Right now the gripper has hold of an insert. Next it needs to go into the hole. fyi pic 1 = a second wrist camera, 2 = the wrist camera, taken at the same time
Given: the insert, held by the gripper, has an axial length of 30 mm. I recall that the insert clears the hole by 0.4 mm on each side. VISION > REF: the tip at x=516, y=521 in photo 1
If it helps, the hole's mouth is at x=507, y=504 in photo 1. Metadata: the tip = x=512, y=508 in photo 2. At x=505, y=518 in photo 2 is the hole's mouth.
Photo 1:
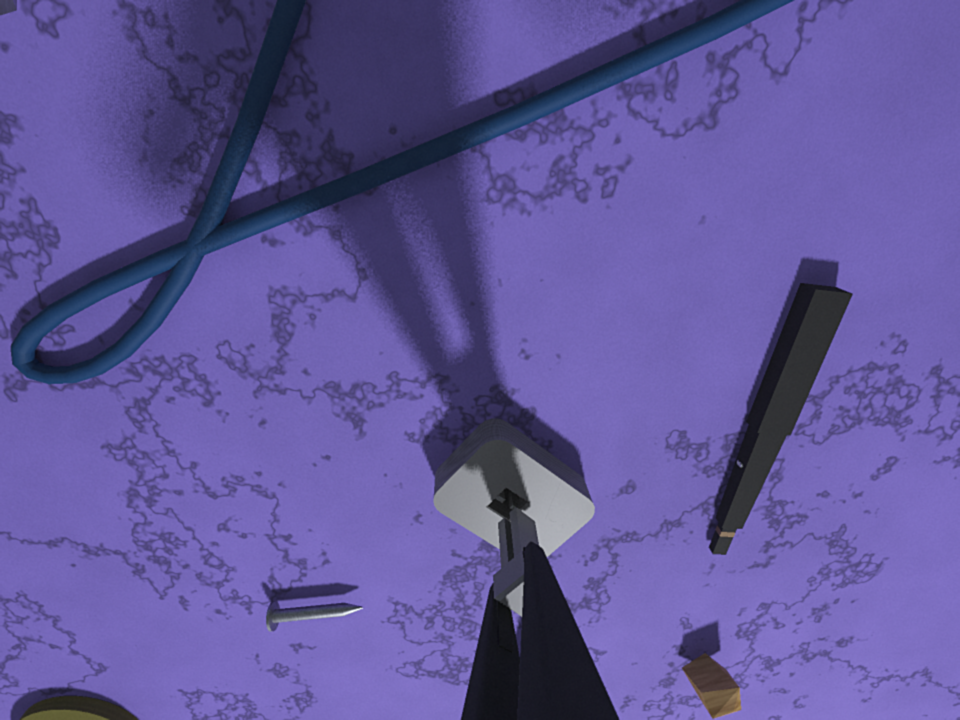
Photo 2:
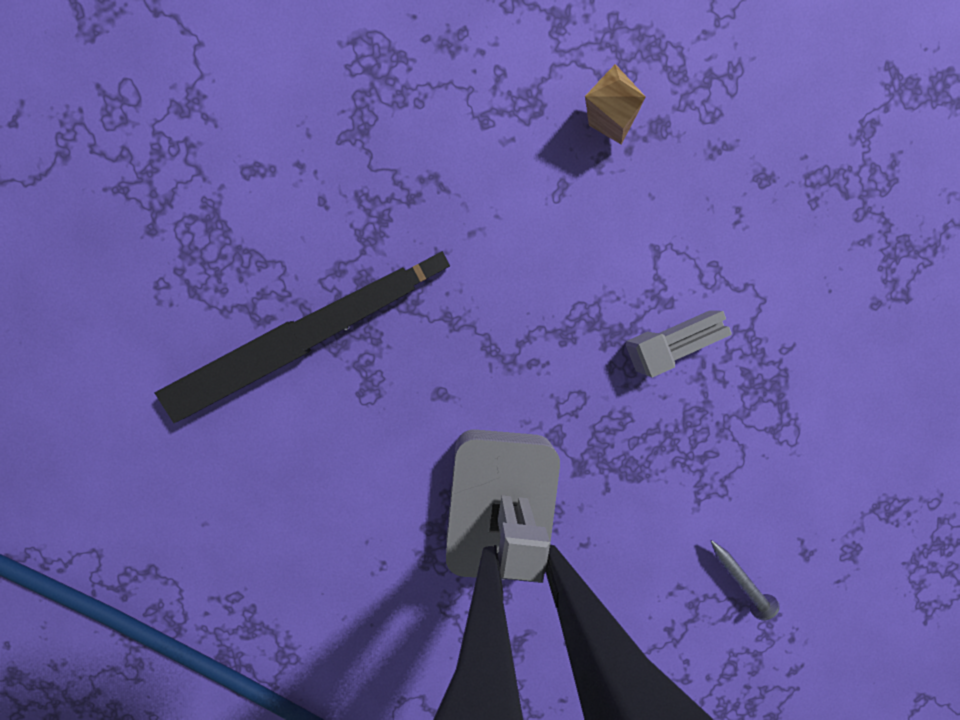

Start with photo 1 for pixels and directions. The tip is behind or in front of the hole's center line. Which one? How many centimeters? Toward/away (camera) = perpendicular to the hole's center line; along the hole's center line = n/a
Behind, 0.45 cm
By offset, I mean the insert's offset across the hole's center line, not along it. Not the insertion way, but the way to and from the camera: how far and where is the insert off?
4.5 mm too far from the camera
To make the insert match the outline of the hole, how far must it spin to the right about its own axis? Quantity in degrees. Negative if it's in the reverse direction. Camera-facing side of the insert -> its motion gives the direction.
-2
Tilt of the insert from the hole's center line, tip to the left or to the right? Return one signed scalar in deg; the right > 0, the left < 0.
+1
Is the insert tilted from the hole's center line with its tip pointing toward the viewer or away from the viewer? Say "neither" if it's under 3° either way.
neither
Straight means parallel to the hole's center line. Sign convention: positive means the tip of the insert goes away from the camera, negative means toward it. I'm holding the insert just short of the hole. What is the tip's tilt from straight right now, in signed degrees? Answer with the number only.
2
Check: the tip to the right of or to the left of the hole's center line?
Right
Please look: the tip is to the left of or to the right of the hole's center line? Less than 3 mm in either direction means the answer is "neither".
neither
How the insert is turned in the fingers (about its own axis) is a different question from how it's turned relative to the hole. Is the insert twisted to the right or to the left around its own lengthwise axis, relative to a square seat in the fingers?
Right
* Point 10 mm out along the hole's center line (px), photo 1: x=510, y=527
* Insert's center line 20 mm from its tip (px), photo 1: x=522, y=570
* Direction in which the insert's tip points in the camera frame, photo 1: [-0.02, -0.39, 0.92]
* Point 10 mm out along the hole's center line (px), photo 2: x=508, y=533
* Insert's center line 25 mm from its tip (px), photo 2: x=522, y=552
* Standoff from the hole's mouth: 0.27 cm
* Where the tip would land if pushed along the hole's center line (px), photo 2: x=511, y=505
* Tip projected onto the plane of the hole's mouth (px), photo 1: x=515, y=515
